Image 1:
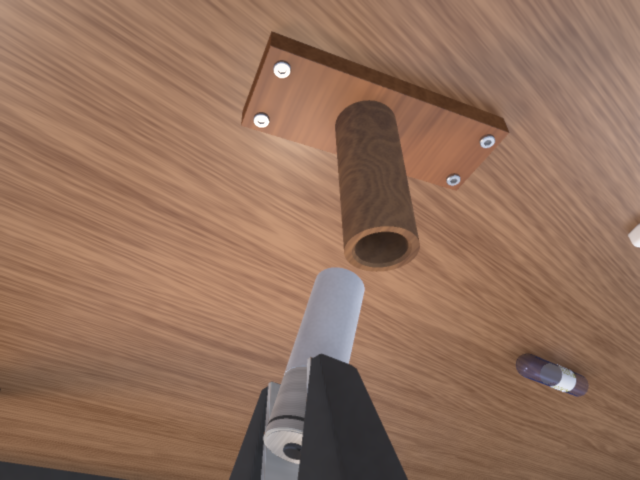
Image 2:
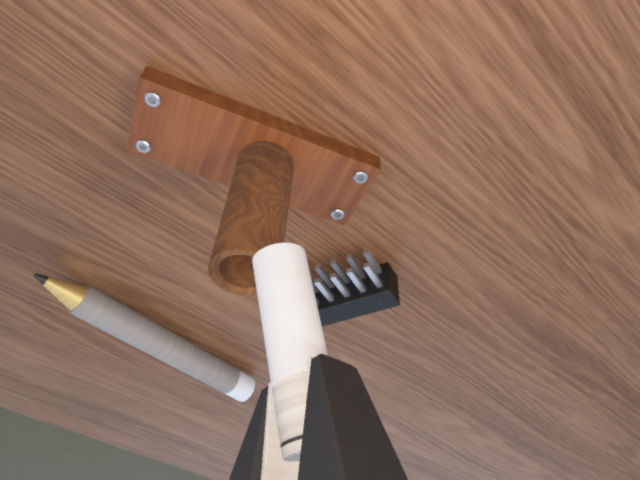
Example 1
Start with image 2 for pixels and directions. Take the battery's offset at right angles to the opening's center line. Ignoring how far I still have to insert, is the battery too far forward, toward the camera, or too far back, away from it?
It's too far forward.
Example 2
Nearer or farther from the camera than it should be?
nearer
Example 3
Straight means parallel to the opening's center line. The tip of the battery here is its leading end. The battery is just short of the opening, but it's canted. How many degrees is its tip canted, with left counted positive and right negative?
+16°
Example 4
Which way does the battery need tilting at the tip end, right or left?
Right
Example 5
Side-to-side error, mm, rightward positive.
8.7 mm
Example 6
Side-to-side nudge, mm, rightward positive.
-8.7 mm
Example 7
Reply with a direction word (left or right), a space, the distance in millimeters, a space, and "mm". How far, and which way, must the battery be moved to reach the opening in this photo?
left 8.7 mm
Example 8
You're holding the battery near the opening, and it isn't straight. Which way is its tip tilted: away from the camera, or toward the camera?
toward
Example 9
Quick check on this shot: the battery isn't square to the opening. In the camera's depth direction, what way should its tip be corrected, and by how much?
Away from the camera, 10°
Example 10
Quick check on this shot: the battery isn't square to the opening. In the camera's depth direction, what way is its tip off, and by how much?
Toward the camera, 10°
